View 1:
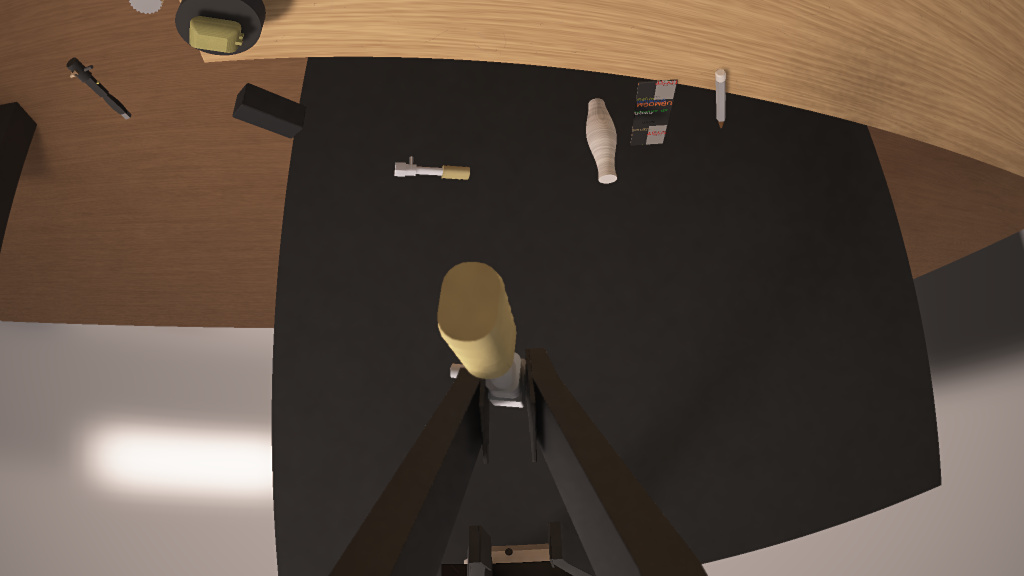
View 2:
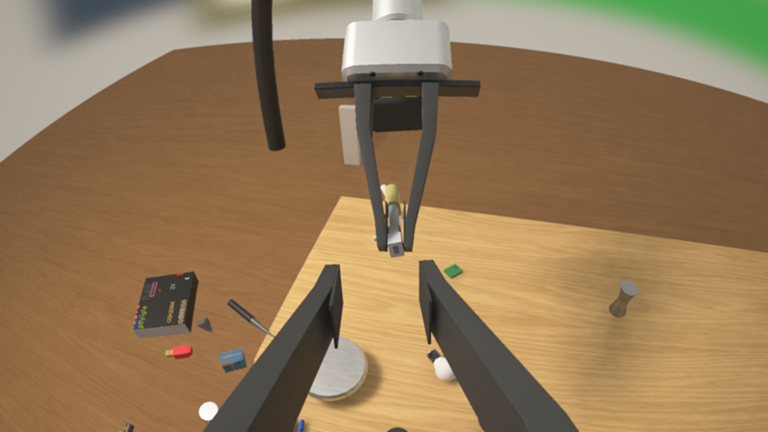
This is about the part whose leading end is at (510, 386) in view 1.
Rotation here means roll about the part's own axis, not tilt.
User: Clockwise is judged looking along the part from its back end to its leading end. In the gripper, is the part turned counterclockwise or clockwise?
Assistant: clockwise

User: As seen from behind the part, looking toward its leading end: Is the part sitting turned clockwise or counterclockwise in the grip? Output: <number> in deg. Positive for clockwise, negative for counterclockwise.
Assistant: 8
